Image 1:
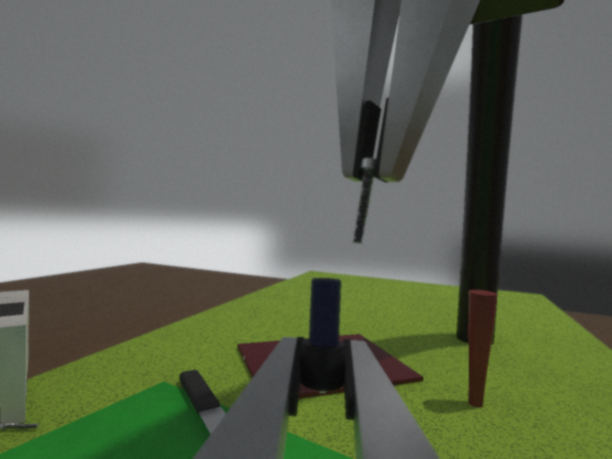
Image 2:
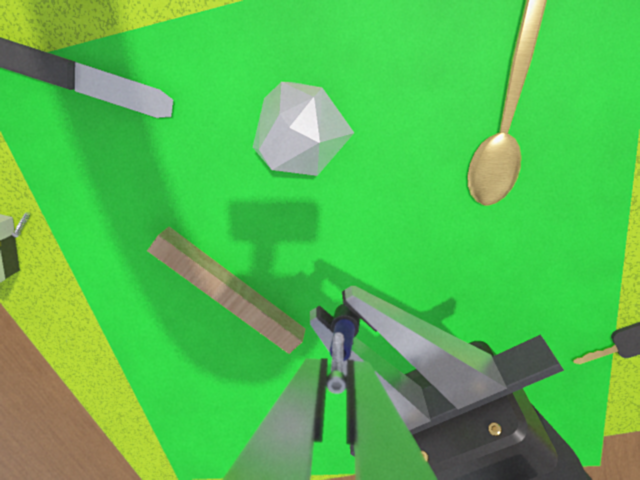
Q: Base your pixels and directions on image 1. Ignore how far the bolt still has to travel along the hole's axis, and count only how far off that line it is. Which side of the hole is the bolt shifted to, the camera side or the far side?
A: The far side, 9.5 mm.

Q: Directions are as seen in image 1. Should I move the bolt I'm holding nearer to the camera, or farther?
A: I should move it nearer.

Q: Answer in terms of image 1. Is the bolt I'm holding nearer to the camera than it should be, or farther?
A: It's farther than it should be.

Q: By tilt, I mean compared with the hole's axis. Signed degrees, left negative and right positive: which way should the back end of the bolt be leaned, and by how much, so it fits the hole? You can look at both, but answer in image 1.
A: -7°

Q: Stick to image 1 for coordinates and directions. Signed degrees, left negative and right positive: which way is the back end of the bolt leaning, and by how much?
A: +7°

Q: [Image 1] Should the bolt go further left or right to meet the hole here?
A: left
